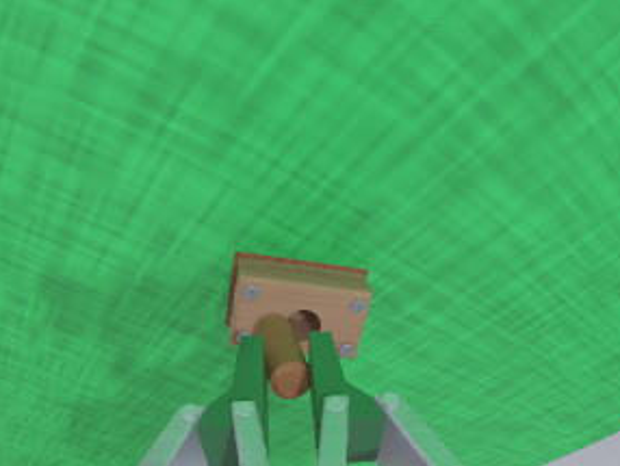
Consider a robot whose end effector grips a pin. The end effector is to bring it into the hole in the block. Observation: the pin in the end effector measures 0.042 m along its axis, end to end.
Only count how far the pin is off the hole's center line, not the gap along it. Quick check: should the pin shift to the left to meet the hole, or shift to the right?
It should shift to the right.
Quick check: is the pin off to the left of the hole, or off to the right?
It's off to the left.
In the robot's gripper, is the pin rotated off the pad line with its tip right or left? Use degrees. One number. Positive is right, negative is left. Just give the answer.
-9
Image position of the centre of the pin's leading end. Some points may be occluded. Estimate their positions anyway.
[272, 327]
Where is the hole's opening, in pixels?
[302, 326]
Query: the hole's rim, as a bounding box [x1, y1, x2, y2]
[284, 309, 320, 341]
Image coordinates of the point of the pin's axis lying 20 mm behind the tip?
[280, 351]
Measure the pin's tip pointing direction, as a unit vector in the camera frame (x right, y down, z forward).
[-0.15, -0.39, 0.91]
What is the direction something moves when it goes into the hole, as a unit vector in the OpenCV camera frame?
[-0.04, -0.45, 0.89]
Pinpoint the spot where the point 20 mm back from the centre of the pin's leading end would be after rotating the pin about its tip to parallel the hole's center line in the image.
[274, 354]
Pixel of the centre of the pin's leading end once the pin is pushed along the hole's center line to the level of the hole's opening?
[272, 326]
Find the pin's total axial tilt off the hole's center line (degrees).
8
